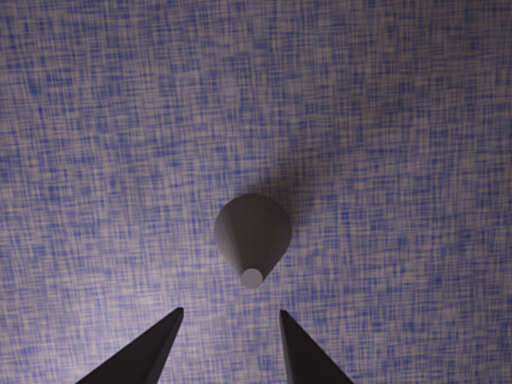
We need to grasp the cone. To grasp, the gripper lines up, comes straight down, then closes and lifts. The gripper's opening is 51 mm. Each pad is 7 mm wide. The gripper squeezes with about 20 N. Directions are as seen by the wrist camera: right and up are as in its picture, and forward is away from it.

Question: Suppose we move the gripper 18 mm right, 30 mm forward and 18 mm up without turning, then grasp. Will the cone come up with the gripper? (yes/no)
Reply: yes
